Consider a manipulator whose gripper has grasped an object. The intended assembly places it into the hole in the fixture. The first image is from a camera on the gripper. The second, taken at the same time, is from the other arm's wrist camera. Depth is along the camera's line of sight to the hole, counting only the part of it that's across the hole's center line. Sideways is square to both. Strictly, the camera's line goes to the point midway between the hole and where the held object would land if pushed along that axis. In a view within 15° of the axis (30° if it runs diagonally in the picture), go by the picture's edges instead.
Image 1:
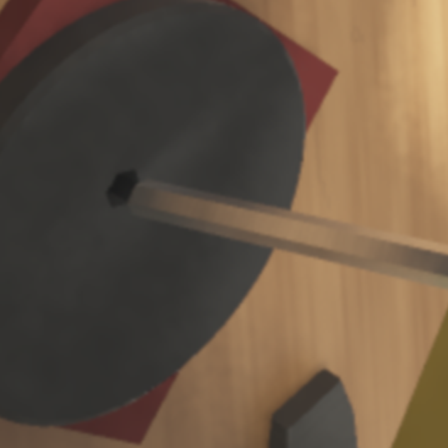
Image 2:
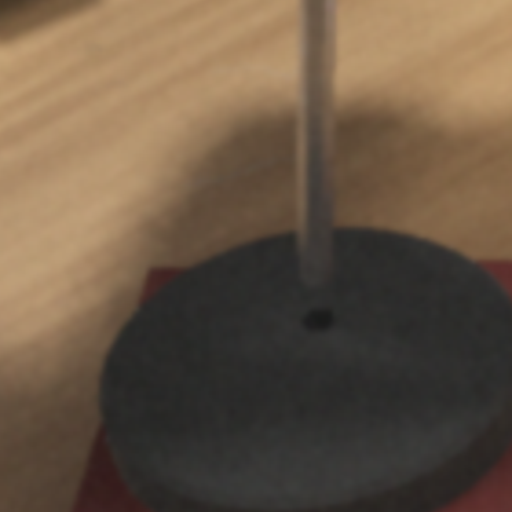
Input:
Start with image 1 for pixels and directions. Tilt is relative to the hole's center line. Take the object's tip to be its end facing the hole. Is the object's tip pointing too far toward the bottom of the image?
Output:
Yes
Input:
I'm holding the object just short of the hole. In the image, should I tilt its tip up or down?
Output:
Up
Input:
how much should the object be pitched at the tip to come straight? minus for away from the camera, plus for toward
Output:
-6°
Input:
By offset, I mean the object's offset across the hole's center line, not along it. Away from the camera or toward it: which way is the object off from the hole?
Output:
toward
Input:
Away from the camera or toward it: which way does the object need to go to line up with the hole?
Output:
away
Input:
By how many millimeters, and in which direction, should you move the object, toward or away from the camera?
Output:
1 mm away from the camera
